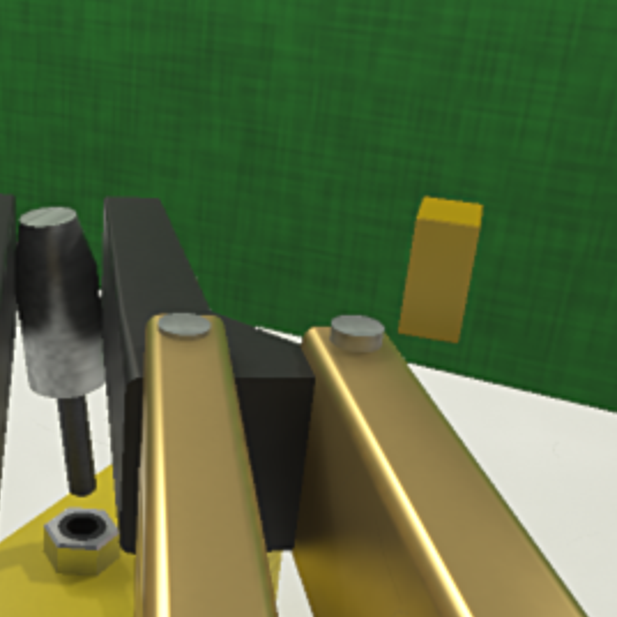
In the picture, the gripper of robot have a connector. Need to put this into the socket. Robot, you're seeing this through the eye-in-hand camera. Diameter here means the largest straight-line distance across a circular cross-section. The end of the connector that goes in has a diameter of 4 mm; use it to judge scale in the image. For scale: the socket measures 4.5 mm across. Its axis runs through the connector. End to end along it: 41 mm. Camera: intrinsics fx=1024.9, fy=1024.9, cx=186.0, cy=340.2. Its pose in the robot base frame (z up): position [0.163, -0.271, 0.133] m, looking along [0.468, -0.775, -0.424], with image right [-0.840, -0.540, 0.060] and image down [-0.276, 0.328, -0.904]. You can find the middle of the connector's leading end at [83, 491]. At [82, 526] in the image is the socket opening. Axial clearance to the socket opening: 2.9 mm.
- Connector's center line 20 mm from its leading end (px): [67, 365]
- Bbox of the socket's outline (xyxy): [65, 516, 98, 536]
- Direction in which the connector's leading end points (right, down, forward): [0.06, 0.90, 0.44]
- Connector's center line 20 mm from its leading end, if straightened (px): [85, 364]
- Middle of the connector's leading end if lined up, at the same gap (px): [82, 508]
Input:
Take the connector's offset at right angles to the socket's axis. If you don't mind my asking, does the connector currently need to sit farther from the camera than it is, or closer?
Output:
closer
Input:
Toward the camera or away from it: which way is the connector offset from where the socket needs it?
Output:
Away
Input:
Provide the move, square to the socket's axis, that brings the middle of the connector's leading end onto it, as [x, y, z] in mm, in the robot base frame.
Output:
[-2.5, 3.3, 0.0]
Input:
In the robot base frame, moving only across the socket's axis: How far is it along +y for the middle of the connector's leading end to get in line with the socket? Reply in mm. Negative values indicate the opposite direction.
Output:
3
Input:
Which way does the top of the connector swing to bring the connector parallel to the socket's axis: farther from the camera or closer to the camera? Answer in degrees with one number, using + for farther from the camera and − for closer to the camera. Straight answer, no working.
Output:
0
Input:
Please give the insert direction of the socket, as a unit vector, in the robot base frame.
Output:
[0.00, 0.00, -1.00]
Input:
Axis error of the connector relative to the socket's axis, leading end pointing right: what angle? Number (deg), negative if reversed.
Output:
7
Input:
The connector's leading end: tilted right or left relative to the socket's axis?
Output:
Right
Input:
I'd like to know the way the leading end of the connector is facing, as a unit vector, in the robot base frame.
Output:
[-0.09, -0.08, -0.99]
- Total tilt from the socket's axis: 7°
